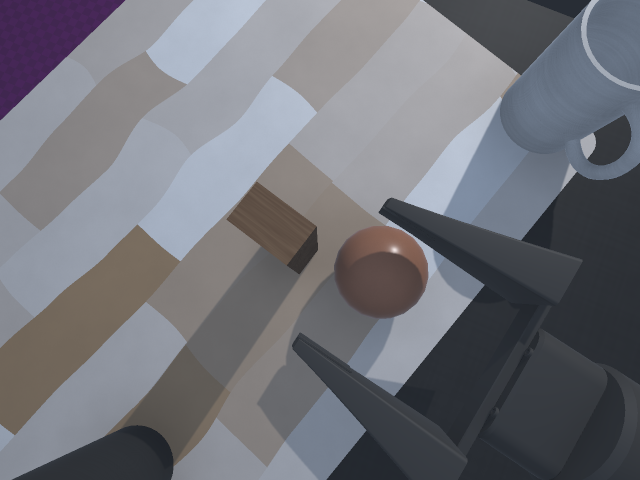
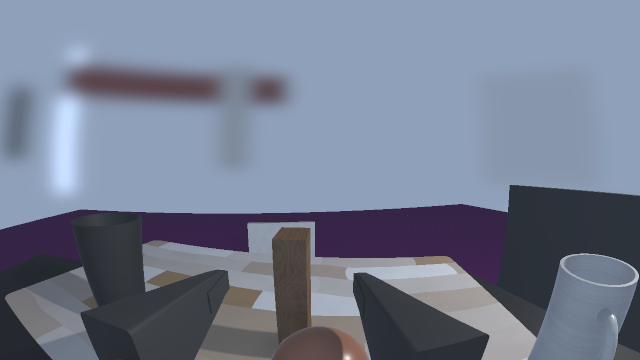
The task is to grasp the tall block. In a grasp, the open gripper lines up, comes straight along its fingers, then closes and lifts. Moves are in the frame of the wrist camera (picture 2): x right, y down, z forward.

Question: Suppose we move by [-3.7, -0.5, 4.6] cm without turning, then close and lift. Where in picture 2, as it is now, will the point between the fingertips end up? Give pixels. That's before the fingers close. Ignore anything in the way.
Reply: [251, 252]

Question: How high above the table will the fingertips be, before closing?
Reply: 9.1 cm

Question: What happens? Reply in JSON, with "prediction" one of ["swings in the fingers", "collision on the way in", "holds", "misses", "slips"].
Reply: {"prediction": "collision on the way in"}
